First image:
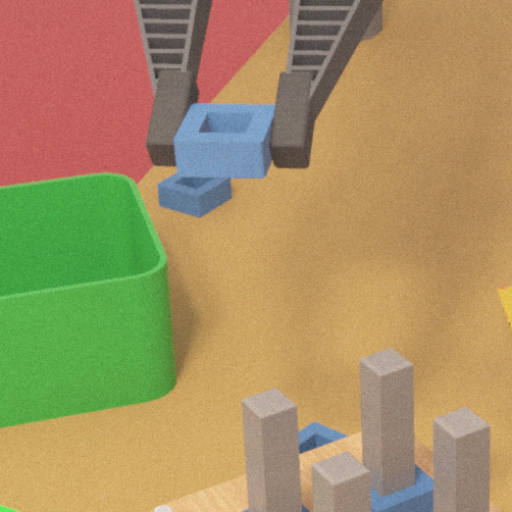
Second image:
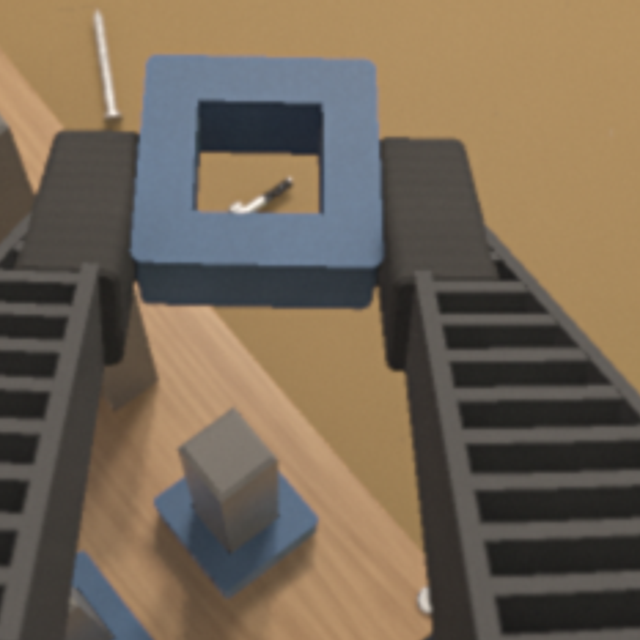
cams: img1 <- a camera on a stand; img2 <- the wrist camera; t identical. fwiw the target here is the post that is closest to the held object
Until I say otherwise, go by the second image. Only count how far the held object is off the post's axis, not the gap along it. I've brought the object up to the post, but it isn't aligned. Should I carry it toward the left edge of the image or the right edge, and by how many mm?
The left edge, 6.9 mm

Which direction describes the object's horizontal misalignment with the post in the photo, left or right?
Right

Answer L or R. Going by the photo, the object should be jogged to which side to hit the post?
L

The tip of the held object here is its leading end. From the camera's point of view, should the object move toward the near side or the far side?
Toward the near side.
